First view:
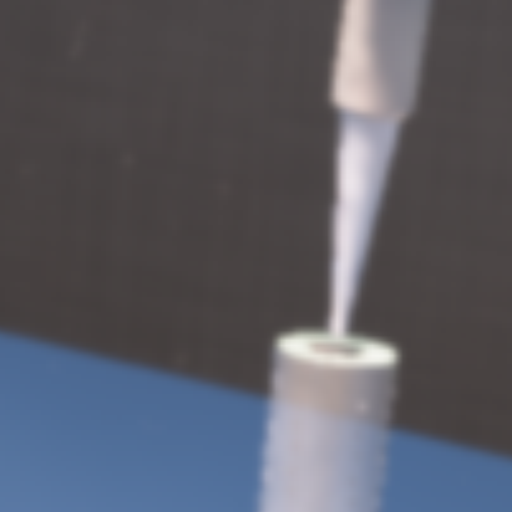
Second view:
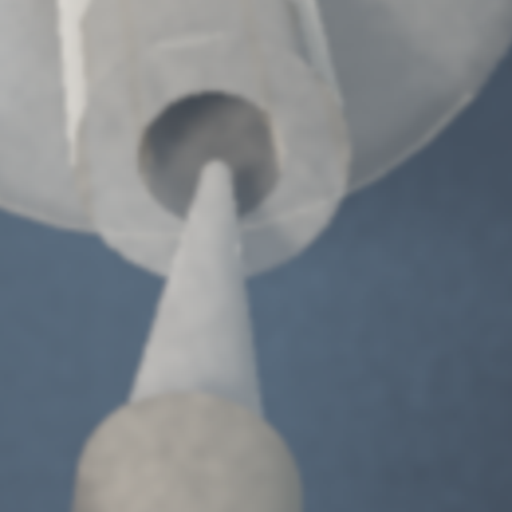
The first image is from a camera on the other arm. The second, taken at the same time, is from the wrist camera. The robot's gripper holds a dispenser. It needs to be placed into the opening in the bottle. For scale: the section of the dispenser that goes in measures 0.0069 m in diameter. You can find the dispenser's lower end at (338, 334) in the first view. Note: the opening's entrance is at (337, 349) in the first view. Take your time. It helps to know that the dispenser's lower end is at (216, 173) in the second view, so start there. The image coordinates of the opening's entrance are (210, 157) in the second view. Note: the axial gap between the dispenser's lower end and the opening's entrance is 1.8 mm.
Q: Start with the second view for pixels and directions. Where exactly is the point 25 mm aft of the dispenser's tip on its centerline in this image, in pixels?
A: (193, 440)
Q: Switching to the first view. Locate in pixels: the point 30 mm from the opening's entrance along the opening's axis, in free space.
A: (364, 104)
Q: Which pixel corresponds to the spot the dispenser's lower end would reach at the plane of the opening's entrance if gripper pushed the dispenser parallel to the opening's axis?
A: (336, 349)
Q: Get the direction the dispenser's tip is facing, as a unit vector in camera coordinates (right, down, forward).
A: [-0.11, 0.94, 0.33]
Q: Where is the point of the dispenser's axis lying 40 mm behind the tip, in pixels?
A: (386, 12)
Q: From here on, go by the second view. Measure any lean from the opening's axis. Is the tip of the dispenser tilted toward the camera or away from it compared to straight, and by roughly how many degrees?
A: Away from the camera, 2°
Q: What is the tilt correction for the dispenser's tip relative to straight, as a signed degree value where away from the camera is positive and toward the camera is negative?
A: -2°
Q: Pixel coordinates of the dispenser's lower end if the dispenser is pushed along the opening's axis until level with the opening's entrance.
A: (213, 157)
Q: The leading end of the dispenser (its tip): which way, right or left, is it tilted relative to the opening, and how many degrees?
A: Right, 7°
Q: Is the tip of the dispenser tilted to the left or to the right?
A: The tip is tilted to the right.
